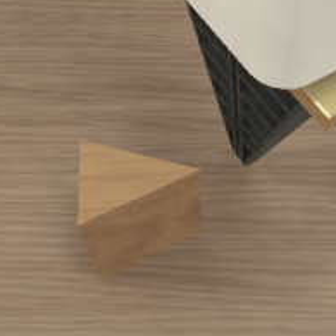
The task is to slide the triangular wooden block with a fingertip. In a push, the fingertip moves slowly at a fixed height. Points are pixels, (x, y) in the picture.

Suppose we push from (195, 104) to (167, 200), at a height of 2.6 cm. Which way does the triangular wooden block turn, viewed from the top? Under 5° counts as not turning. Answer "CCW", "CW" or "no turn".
CW
